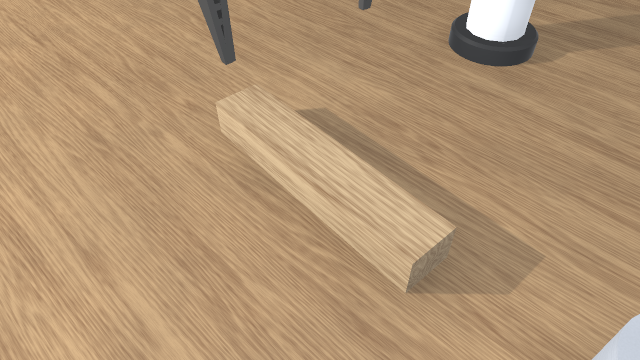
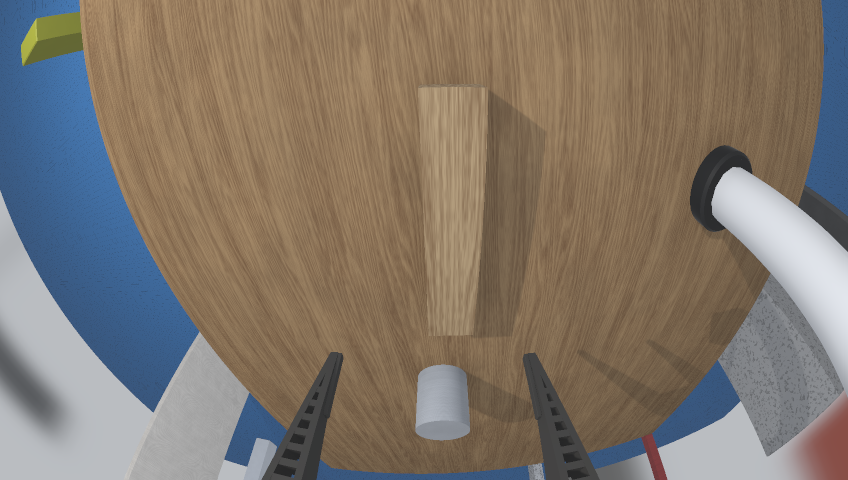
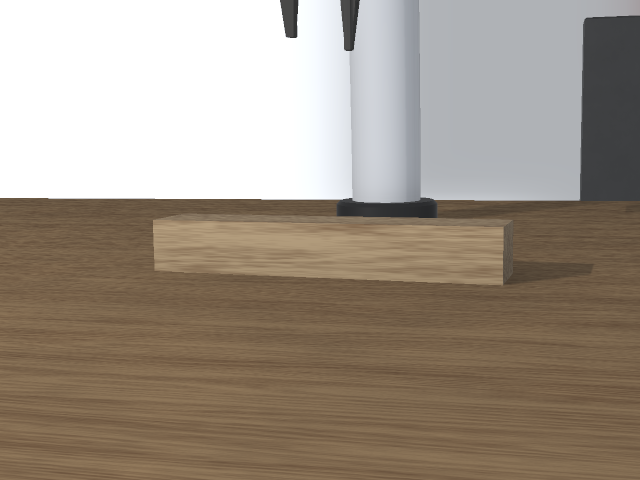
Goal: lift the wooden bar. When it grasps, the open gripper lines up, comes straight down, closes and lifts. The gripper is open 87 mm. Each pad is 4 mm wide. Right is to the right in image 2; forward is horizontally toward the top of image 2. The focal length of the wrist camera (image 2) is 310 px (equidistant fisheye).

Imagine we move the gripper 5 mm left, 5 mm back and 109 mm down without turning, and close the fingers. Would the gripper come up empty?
No

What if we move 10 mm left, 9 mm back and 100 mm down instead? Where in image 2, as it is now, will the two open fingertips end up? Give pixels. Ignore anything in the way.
[362, 253] and [479, 253]

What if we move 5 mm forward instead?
[341, 349] and [525, 349]

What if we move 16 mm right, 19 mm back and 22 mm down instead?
[383, 345] and [534, 343]

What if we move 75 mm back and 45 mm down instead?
[373, 365] and [489, 366]
